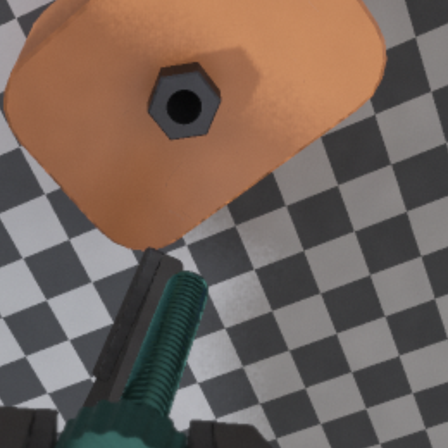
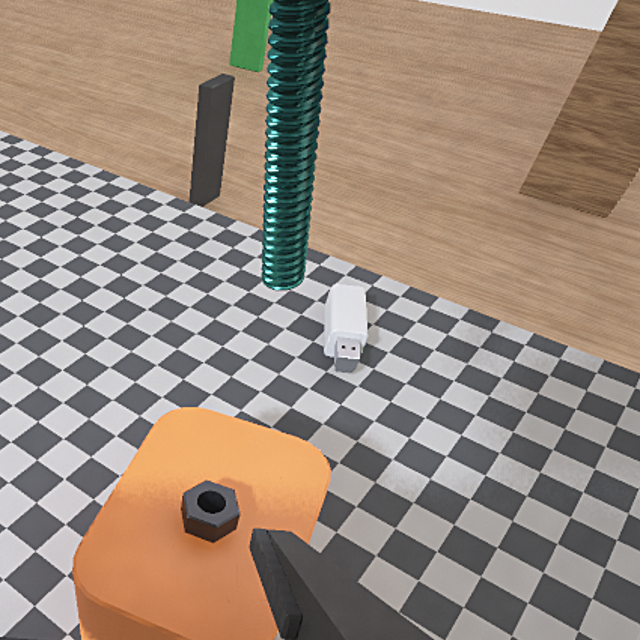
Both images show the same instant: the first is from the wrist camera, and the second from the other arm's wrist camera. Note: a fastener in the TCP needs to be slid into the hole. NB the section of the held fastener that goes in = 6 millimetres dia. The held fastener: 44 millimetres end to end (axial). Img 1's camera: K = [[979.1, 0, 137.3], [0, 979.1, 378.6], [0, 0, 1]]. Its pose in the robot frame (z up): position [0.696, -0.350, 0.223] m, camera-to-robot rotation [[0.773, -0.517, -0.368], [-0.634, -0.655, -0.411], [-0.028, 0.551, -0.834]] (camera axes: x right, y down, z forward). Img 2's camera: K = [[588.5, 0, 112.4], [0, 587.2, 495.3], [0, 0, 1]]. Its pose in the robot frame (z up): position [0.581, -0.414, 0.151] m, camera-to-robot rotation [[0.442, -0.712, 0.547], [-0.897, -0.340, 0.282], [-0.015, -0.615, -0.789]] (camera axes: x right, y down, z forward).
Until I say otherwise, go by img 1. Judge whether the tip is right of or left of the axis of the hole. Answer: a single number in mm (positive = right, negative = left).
-0.3

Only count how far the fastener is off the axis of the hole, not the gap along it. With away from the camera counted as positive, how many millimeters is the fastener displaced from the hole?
6.0 mm

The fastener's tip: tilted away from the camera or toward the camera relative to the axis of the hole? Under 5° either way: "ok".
ok

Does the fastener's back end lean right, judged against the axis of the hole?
No

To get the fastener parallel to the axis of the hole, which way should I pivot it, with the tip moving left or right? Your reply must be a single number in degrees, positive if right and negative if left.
-10
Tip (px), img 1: [187, 289]
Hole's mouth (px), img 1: [184, 107]
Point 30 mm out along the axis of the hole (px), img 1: [186, 167]
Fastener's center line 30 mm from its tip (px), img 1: [142, 412]
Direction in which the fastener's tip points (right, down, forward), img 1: [0.21, -0.53, 0.82]
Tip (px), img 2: [282, 278]
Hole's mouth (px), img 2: [211, 501]
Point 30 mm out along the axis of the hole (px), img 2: [230, 403]
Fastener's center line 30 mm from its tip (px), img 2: [298, 20]
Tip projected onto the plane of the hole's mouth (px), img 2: [225, 521]
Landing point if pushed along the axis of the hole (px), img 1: [183, 139]
